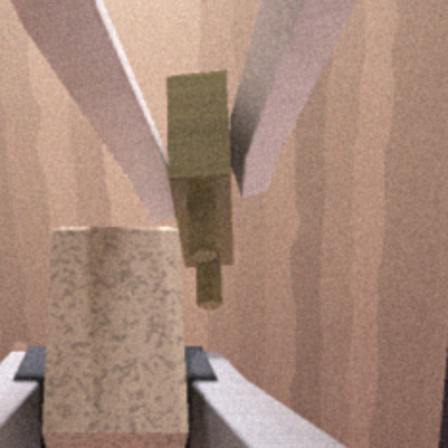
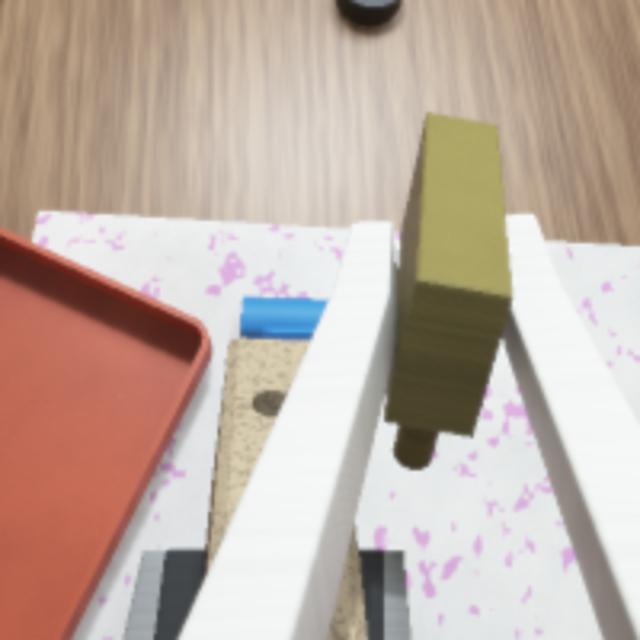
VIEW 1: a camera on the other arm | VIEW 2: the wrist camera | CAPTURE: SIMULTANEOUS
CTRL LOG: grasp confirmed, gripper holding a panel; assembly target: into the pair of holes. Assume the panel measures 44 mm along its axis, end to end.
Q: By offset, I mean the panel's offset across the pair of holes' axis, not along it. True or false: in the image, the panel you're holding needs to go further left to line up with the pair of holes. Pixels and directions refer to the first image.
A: True
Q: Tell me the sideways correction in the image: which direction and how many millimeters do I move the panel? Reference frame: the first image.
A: Left, 25.0 mm
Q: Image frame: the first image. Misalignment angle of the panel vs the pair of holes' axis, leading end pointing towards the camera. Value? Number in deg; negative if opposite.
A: -8
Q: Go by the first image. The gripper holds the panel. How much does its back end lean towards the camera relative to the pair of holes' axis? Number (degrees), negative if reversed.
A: 8
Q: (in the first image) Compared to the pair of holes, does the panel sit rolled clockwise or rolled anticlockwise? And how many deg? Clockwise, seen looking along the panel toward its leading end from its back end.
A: Clockwise, 9 degrees
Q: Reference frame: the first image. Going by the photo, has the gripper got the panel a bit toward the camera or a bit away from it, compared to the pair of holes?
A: A bit away from the camera, 10.1 mm.
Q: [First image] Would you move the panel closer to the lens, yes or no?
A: Yes
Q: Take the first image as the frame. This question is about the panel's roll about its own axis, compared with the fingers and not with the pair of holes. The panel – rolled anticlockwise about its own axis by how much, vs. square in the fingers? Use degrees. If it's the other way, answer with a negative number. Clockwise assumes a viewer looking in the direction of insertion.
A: -2
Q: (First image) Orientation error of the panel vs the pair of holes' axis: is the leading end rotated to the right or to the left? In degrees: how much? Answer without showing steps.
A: Left, 1 degree
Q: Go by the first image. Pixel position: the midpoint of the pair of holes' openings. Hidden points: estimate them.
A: (104, 308)
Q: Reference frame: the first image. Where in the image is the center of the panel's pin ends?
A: (206, 283)
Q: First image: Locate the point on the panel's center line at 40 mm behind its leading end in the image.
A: (202, 145)
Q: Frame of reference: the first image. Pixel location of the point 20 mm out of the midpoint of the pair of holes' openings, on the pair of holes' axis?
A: (105, 236)
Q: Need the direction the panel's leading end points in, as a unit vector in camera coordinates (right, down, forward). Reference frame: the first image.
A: [-0.01, 0.95, -0.31]
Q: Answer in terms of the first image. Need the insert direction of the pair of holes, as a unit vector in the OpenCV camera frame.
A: [0.00, 0.90, -0.44]
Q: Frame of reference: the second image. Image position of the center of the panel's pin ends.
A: (415, 383)
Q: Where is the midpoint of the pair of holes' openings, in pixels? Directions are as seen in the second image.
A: (272, 464)
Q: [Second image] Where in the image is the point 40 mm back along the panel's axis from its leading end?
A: (458, 208)
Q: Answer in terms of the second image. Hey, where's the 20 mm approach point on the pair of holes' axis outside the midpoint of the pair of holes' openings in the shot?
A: (285, 369)
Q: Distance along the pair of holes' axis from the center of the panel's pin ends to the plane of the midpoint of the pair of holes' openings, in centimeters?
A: 1.18 cm
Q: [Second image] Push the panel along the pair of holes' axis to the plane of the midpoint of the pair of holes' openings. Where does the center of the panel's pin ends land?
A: (406, 434)
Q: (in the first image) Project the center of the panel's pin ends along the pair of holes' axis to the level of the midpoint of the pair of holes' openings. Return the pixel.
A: (209, 324)
